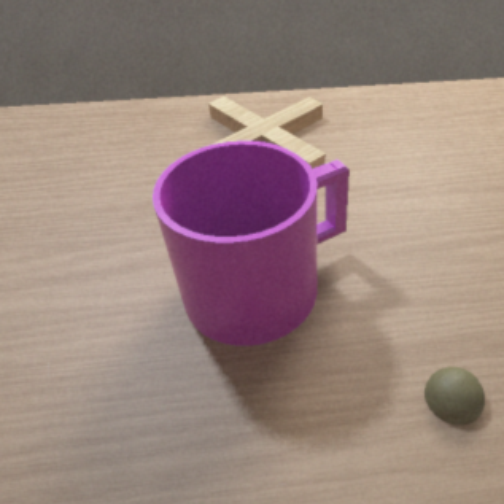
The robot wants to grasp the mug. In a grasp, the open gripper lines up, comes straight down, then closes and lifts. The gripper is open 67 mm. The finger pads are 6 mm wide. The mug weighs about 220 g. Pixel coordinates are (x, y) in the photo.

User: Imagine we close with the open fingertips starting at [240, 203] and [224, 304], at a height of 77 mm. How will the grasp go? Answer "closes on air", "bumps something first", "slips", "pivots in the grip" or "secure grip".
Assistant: secure grip
